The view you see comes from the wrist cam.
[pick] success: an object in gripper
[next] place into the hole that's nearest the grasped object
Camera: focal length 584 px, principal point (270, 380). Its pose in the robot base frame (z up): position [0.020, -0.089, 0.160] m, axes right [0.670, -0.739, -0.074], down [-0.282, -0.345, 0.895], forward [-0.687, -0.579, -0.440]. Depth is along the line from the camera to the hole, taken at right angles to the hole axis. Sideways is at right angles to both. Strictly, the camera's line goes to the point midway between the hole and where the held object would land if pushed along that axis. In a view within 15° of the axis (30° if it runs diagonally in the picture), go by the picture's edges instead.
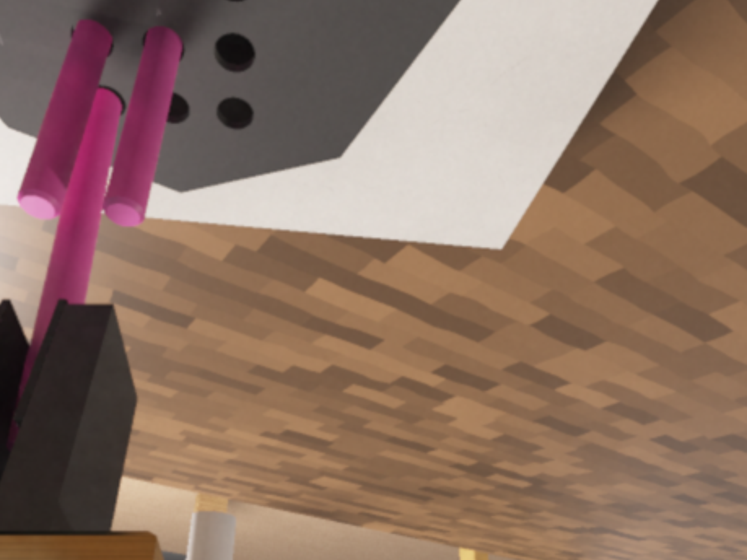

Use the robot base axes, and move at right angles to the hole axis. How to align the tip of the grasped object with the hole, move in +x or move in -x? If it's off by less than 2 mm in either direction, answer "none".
-x
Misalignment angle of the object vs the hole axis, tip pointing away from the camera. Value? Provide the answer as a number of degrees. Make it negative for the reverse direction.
4
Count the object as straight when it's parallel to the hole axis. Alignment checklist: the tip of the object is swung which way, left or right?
left
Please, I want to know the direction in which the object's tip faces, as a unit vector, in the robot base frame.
[-0.08, 0.03, -1.00]
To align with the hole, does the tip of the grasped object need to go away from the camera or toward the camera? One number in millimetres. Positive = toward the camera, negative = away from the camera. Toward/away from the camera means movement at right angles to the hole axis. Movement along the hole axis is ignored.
-4
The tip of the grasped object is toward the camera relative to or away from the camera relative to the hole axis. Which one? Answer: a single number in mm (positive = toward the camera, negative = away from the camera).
4
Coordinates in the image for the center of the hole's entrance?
(106, 102)
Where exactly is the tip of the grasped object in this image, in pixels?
(104, 101)
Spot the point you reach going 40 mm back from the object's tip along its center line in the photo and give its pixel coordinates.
(68, 273)
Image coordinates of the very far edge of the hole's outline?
(102, 115)
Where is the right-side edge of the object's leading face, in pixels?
(117, 106)
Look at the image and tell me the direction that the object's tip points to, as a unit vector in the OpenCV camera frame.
[0.00, -0.88, 0.48]
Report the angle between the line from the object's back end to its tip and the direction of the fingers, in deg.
14°
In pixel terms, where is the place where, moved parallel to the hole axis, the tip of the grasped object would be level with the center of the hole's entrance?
(109, 85)
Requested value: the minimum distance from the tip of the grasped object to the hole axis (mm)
4 mm
